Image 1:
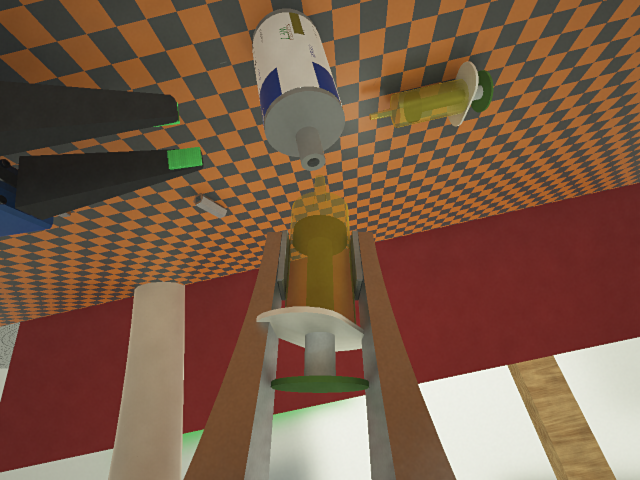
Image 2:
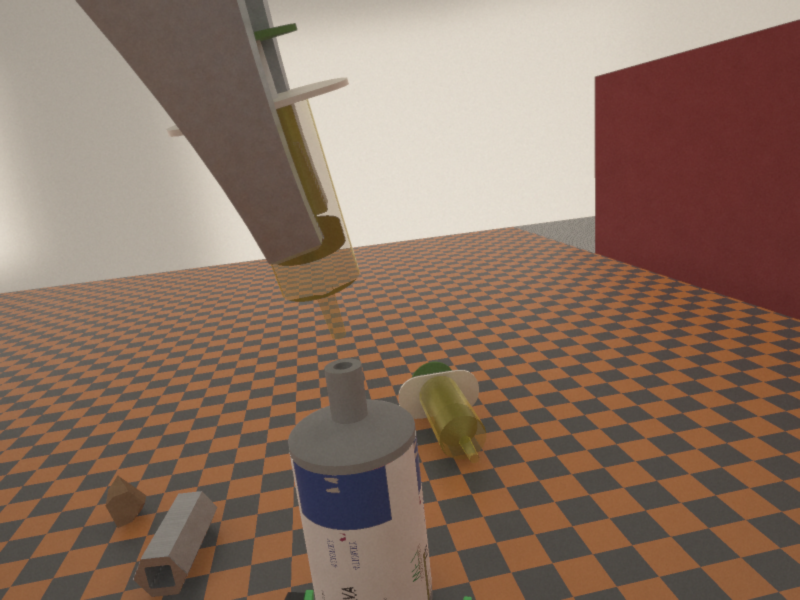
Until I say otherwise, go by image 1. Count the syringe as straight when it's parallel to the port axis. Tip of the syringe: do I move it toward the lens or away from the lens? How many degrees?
Toward the lens, 9.9°
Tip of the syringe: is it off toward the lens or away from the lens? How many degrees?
Away from the lens, 9.9°
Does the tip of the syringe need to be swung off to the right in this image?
No.
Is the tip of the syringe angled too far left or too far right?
Too far right
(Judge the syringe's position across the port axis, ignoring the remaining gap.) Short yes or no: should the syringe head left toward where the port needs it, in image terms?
Yes
